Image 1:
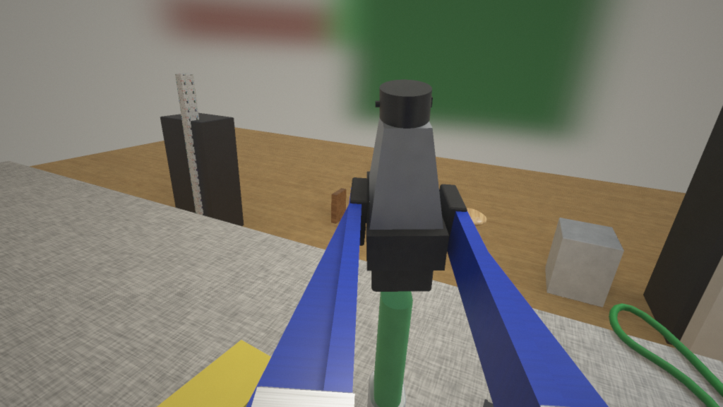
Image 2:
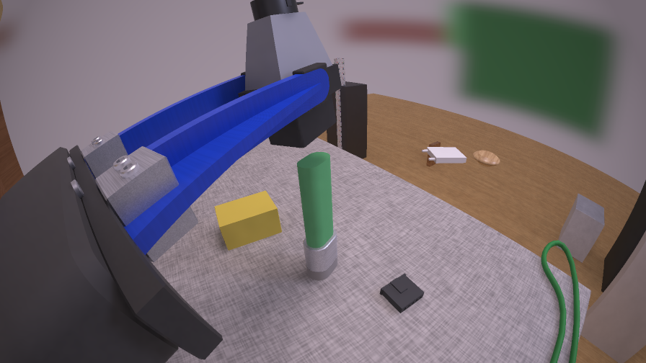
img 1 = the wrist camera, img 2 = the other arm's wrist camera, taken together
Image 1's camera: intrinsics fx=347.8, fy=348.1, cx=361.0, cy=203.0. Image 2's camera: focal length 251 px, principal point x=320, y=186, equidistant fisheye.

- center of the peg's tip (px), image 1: x=396, y=292
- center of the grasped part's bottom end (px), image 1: x=398, y=264
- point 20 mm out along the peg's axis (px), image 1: x=399, y=256
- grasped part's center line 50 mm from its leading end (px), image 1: x=402, y=161
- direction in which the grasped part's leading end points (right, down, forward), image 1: [0.02, 0.87, 0.50]
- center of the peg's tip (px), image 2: x=313, y=159
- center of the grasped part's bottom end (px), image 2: x=304, y=132
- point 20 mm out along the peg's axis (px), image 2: x=311, y=129
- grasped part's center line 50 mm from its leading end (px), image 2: x=284, y=47
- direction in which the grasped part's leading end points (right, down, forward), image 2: [0.18, 0.80, 0.57]
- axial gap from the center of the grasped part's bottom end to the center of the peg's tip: 20 mm
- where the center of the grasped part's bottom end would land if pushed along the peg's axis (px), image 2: x=307, y=162
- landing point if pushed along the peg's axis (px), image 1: x=395, y=299
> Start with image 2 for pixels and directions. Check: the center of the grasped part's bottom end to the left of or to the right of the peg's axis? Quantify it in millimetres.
left, 4 mm
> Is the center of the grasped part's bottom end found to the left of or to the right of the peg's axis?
left
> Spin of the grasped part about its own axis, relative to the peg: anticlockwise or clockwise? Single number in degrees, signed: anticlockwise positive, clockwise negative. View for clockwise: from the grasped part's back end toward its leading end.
0.0
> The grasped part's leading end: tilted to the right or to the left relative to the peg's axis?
right
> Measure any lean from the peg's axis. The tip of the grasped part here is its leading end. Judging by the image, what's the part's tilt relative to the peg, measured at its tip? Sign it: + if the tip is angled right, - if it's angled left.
7.5°
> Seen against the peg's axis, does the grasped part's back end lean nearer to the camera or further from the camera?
nearer
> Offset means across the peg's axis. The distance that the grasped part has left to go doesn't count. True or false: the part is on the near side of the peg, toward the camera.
True
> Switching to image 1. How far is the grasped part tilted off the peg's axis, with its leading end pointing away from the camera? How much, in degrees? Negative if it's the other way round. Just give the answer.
8.1
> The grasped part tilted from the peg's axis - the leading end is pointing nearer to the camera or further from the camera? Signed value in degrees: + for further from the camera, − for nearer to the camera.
8.1
